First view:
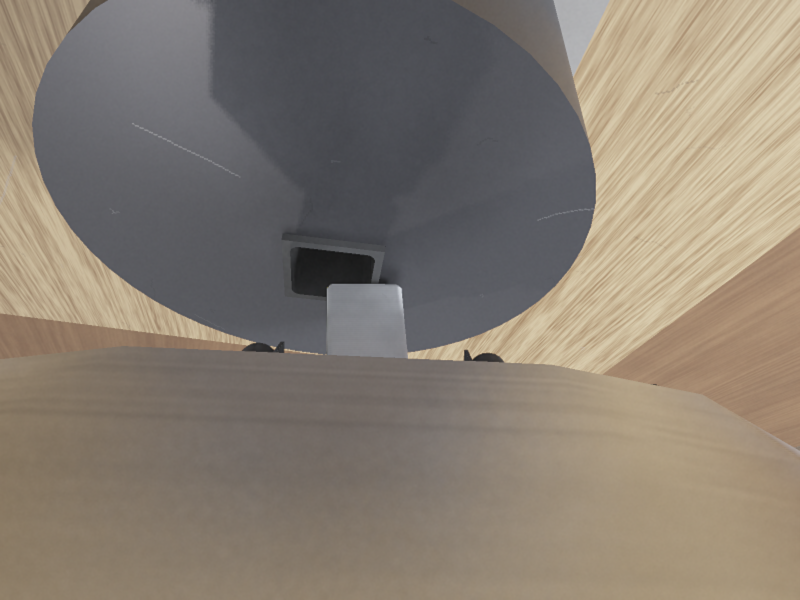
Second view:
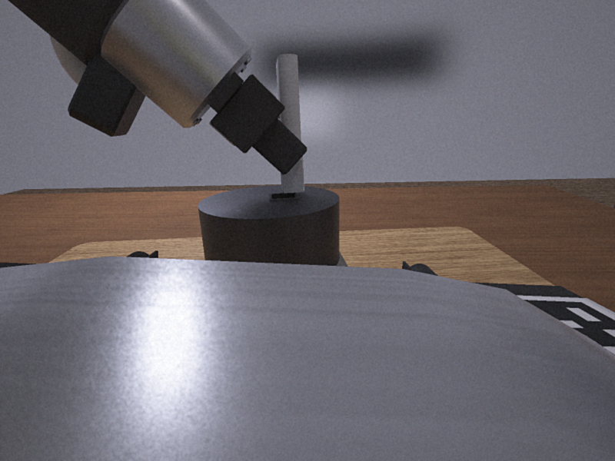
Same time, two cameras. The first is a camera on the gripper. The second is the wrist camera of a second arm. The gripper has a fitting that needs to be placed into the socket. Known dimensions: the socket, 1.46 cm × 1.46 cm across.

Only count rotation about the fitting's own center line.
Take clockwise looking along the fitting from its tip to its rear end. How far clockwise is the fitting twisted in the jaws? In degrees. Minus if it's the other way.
-6
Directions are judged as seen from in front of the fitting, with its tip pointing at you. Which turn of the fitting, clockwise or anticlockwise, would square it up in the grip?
clockwise
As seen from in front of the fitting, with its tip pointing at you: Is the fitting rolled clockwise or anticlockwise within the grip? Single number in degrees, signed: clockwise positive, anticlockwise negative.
-6
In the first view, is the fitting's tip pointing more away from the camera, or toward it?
away
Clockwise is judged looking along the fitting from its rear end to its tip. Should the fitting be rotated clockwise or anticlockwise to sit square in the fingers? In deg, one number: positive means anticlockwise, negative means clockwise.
6
